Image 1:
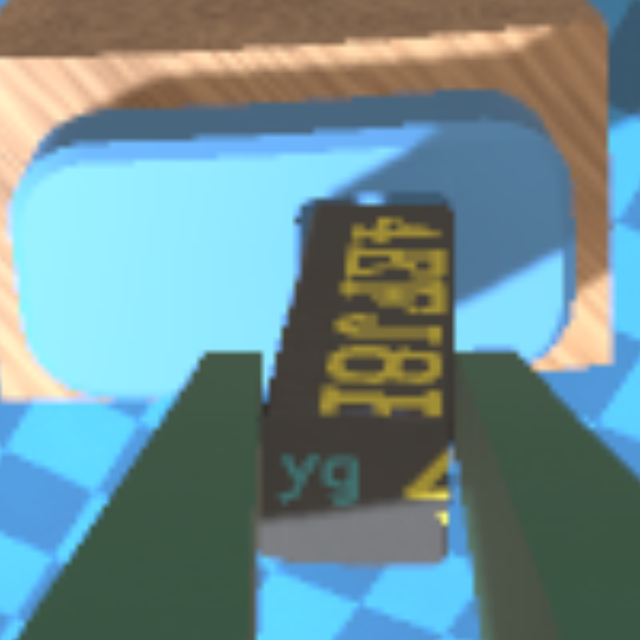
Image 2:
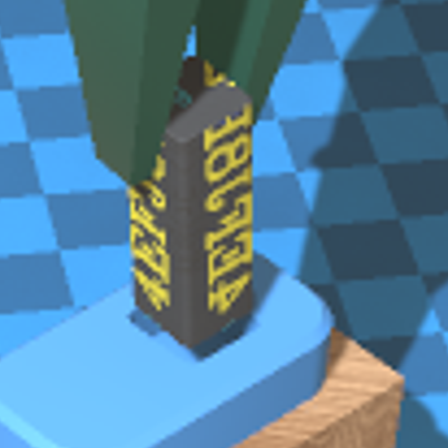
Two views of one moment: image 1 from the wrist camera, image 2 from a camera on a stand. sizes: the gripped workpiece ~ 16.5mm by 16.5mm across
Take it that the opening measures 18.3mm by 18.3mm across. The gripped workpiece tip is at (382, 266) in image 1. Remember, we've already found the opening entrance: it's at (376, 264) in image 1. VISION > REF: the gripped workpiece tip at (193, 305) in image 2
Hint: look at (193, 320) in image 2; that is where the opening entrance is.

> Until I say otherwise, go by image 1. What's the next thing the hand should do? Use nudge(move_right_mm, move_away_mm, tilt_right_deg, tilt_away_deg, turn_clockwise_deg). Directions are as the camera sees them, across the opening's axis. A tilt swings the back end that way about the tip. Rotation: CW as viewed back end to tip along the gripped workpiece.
nudge(-0.6, 0.8, 6, 1, -4)

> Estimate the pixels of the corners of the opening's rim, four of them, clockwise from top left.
(294, 200), (450, 188), (455, 324), (303, 336)

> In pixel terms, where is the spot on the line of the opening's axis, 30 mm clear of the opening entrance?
(393, 379)

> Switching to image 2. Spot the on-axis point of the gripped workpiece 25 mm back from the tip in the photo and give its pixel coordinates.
(190, 205)

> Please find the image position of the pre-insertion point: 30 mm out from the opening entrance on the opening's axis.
(203, 191)

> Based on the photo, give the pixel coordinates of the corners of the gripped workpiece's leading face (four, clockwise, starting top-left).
(130, 302), (199, 261), (257, 308), (187, 351)

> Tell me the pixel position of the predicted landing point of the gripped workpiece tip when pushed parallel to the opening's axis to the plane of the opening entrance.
(192, 316)

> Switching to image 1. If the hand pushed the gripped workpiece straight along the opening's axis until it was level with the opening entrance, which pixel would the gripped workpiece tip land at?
(380, 257)
